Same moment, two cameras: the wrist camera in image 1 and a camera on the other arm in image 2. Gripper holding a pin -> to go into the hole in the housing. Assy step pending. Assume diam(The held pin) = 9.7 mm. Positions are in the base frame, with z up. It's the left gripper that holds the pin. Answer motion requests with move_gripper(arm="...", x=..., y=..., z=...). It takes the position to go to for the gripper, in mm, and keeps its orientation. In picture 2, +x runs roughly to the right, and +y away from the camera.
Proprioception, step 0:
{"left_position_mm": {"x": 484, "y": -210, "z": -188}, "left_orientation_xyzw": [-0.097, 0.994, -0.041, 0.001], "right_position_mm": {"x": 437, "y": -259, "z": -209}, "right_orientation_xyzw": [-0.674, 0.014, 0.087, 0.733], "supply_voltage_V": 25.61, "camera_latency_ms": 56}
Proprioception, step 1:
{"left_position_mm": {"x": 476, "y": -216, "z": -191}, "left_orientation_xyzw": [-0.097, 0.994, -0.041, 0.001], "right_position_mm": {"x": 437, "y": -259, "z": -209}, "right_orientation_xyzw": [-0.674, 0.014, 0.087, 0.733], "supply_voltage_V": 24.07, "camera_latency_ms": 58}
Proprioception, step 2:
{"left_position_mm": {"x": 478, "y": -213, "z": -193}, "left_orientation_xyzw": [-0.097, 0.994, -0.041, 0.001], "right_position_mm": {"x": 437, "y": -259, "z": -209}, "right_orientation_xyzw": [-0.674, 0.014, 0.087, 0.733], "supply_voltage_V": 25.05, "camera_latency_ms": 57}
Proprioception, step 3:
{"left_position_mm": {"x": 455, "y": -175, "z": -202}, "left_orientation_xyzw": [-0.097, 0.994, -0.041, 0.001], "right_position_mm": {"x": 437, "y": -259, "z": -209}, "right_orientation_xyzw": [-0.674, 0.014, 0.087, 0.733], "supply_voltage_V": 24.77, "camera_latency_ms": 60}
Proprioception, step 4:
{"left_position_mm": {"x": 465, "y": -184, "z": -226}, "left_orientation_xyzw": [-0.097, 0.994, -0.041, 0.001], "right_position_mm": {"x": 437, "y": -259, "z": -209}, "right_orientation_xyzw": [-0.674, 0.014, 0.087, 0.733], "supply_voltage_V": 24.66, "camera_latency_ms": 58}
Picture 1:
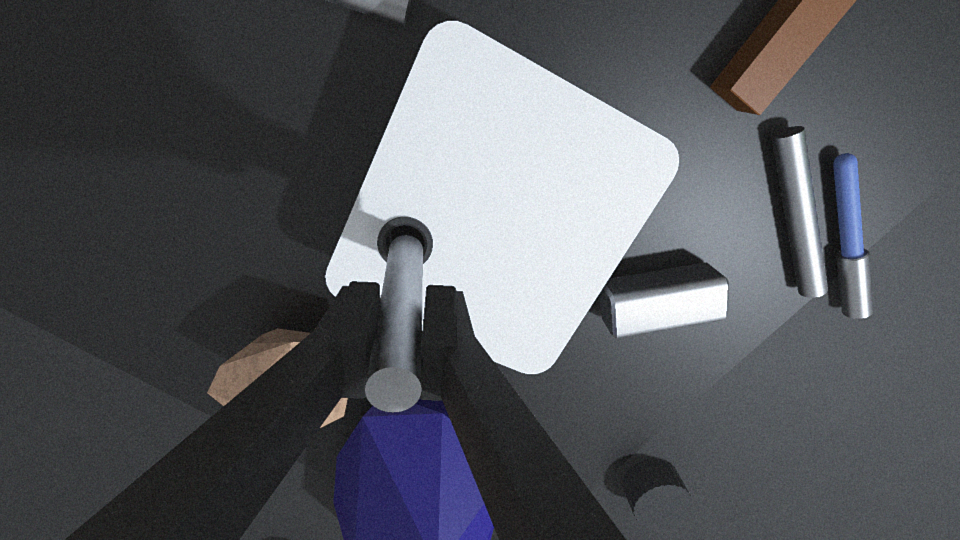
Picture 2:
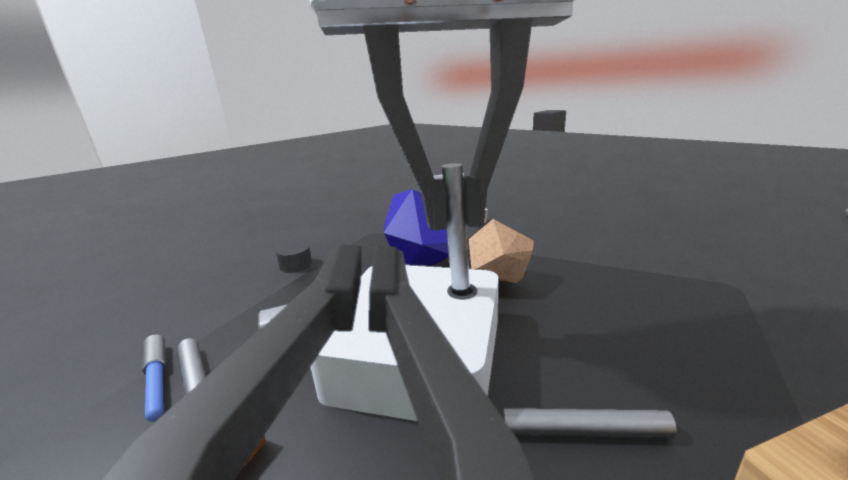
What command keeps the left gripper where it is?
move_gripper(arm="left", x=465, y=-184, z=-226)
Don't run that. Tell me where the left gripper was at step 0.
{"x": 484, "y": -210, "z": -188}
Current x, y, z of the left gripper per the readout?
{"x": 465, "y": -184, "z": -226}
